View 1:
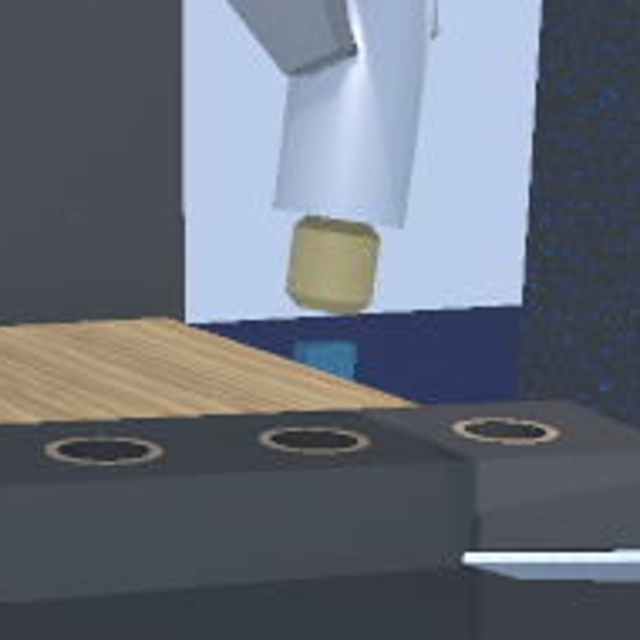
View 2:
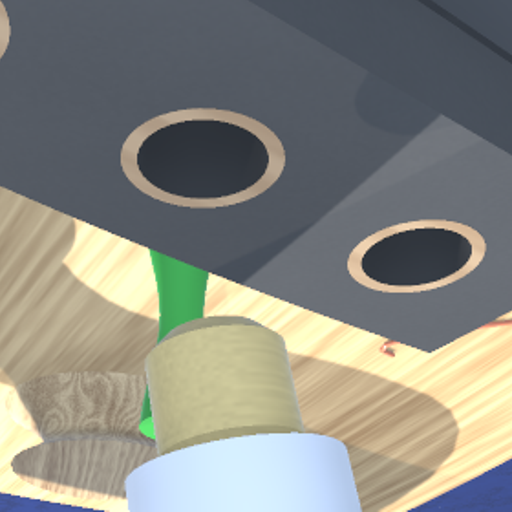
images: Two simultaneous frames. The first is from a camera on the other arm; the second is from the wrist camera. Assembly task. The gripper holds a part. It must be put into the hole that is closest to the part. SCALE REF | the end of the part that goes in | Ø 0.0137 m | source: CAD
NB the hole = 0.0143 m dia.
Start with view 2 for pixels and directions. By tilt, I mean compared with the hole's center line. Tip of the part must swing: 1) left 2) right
2
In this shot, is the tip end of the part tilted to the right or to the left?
It's tilted to the left.
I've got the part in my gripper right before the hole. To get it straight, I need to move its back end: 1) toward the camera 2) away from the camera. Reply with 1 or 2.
1
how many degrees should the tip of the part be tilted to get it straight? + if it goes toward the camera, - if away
-2°
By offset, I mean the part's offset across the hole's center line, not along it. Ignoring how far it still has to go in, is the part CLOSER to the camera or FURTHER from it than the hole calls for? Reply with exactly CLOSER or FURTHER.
FURTHER
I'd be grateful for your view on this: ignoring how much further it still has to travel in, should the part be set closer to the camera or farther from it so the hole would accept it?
closer
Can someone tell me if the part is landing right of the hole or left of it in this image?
It's landing right of it.
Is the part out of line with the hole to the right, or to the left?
right
